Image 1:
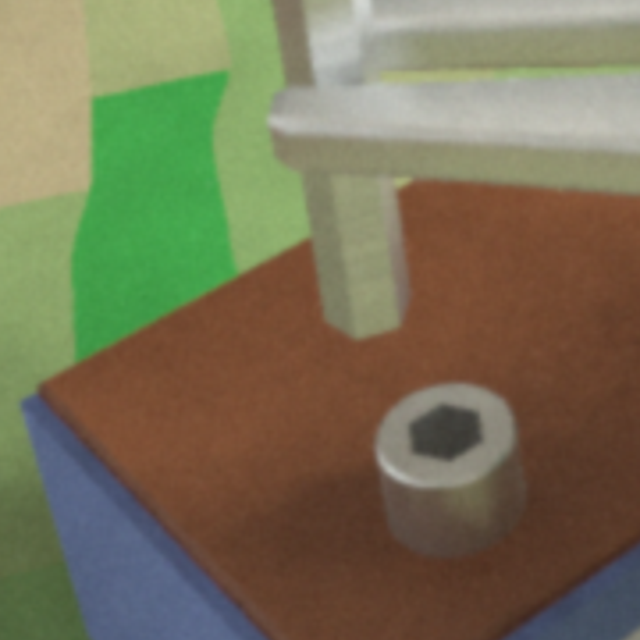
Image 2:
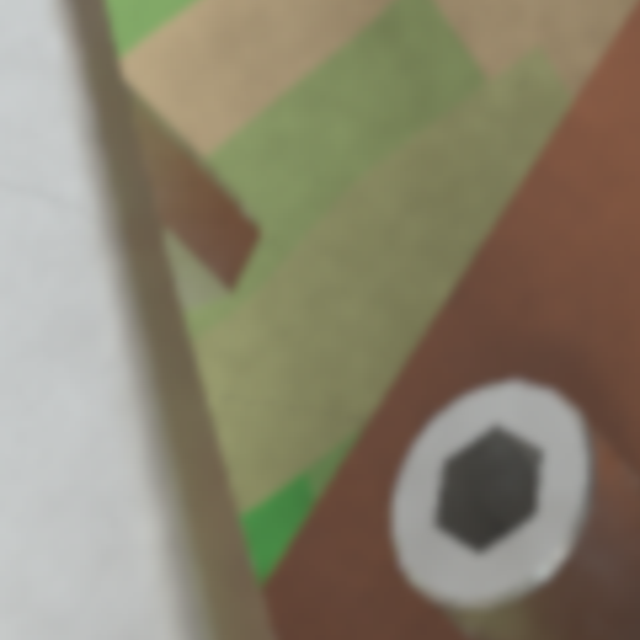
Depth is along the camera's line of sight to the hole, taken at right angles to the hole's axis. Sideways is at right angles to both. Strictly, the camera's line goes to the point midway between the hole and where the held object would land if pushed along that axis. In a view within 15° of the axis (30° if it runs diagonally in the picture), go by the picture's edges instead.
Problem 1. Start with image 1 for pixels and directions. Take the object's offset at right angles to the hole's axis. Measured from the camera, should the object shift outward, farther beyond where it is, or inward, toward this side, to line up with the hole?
Outward
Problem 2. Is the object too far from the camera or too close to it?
Too close to the camera, by 4.4 mm.
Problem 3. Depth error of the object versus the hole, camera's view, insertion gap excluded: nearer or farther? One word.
nearer
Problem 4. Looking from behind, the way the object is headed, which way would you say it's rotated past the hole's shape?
Clockwise.
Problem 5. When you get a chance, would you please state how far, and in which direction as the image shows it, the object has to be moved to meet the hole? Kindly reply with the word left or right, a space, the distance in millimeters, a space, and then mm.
right 5.9 mm
